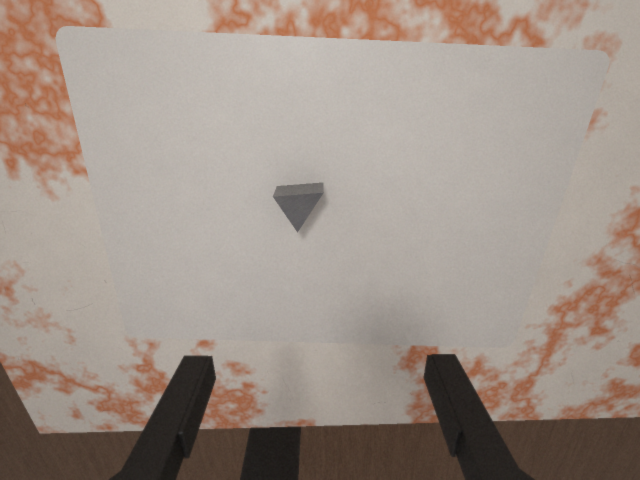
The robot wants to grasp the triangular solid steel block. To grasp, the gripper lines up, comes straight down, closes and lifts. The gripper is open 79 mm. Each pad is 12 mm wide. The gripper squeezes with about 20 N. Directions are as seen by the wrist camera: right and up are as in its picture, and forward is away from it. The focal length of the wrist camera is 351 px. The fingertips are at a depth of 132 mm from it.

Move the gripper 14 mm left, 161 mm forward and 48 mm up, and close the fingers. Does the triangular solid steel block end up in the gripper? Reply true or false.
false

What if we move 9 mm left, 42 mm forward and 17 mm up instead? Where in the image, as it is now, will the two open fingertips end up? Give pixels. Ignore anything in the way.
(221, 301) and (381, 300)

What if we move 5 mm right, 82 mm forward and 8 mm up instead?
(263, 305) and (393, 304)
